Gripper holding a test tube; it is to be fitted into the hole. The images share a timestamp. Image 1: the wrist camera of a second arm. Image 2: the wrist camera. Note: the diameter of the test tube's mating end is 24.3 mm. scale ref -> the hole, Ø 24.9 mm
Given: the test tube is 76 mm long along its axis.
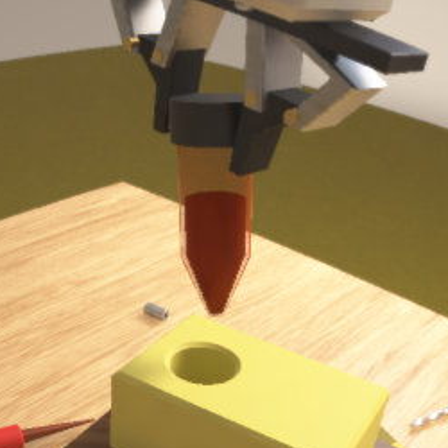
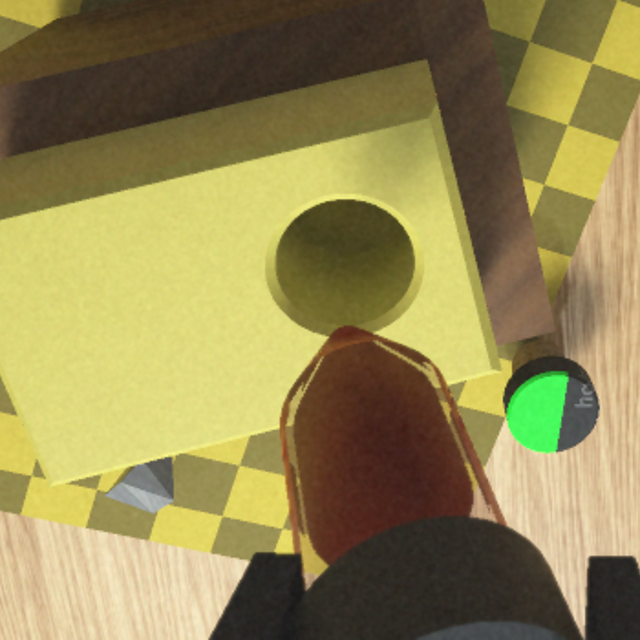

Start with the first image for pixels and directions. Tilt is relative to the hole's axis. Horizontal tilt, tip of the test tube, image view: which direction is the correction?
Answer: Left
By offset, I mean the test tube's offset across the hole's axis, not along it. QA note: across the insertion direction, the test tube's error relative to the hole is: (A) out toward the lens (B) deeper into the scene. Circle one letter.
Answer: B
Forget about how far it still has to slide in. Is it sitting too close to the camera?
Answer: No
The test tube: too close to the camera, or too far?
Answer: Too far
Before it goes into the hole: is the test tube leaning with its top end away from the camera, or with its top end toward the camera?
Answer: away
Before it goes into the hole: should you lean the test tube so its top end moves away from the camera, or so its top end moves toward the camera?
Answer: toward
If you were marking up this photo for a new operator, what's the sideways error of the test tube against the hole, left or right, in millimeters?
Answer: Right, 2.5 mm
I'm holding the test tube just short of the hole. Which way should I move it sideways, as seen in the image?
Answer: Left.
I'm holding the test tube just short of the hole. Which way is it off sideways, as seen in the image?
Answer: Right.
